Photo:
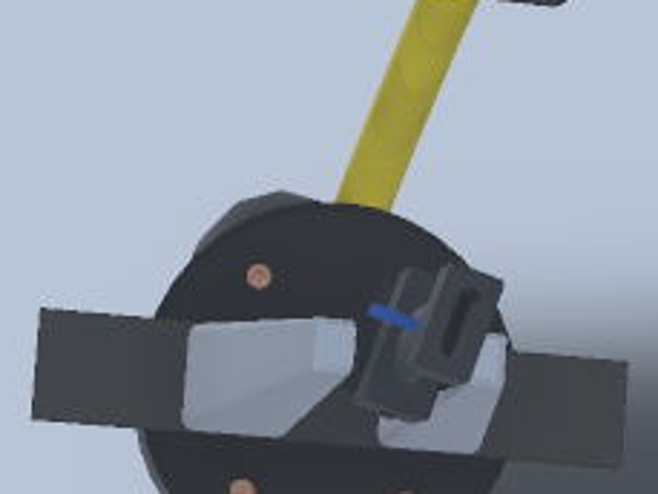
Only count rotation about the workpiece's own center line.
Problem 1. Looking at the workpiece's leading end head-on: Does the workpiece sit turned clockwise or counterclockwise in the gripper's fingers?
Clockwise
